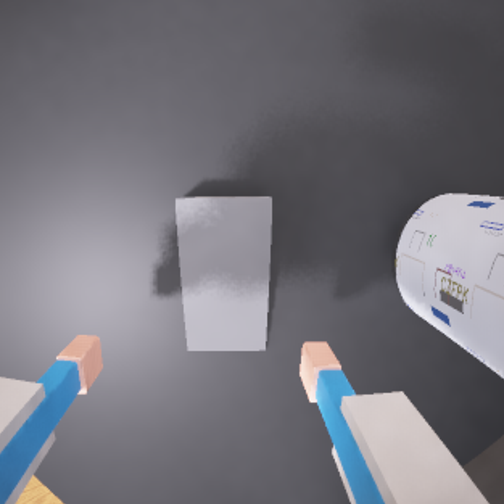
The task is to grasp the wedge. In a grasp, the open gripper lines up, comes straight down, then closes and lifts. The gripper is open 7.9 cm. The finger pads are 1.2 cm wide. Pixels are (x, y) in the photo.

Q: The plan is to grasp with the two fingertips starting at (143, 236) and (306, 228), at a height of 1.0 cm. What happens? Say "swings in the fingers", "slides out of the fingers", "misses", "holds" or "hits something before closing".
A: holds
